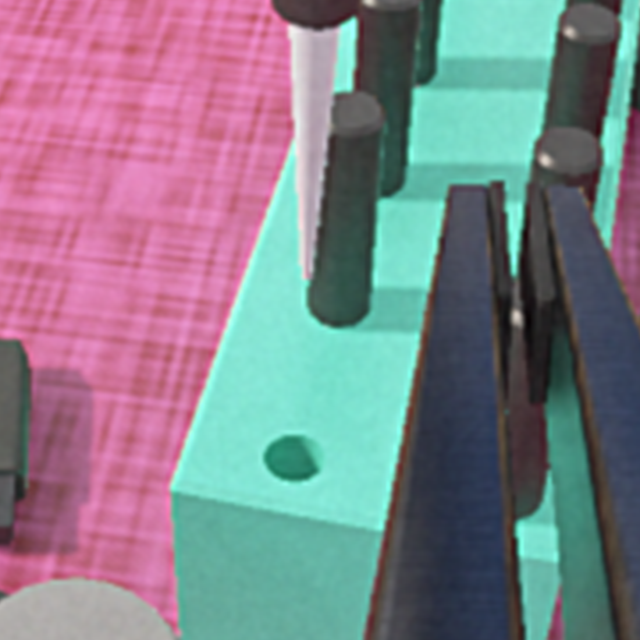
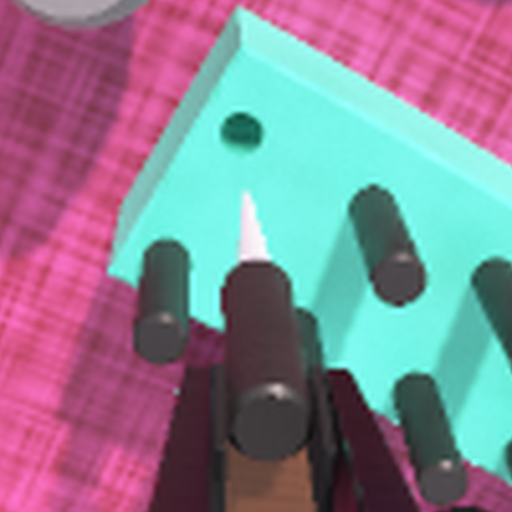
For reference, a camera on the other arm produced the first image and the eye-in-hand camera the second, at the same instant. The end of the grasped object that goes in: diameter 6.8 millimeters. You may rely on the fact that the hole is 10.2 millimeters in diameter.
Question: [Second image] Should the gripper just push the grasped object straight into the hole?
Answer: Yes. It's lined up and straight, so guide it straight in.
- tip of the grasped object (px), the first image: (306, 276)
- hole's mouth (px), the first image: (294, 458)
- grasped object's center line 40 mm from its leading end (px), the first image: (314, 56)
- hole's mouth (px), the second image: (241, 134)
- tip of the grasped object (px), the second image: (246, 196)
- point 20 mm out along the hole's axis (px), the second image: (243, 159)
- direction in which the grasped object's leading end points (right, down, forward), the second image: [0.00, -0.49, 0.87]
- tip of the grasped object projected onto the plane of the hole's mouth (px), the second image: (240, 138)
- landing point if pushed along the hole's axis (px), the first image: (300, 457)
